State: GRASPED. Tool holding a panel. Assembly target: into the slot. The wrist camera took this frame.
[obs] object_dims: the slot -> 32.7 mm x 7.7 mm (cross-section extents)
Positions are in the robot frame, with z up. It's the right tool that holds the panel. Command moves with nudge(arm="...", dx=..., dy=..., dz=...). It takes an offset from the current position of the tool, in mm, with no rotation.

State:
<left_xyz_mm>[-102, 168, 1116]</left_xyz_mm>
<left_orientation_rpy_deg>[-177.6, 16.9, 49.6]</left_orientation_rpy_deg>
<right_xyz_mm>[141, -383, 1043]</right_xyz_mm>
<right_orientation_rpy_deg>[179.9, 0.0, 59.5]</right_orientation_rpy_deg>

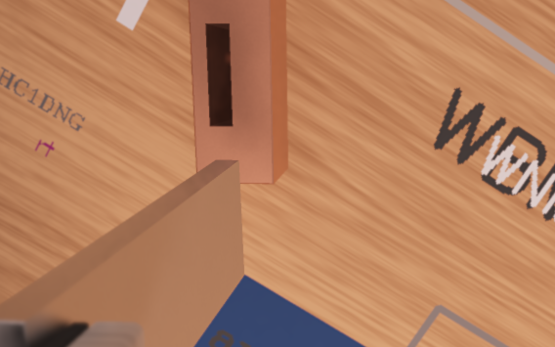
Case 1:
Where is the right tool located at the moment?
[141, -383, 1043]
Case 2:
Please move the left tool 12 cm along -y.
nudge(arm="left", dx=0, dy=-120, dz=0)
